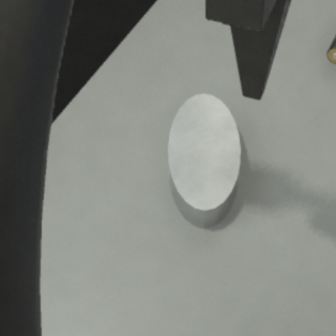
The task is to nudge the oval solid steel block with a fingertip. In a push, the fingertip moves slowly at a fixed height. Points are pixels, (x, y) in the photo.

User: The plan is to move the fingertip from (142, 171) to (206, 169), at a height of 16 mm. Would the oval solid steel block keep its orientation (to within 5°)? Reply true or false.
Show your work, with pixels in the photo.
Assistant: In the photo, it goes mostly right.
The center of mass is at (204, 157).
The push's line passes below the center of mass.
Pushing right, below the center of mass, turns it counterclockwise.
Answer: false
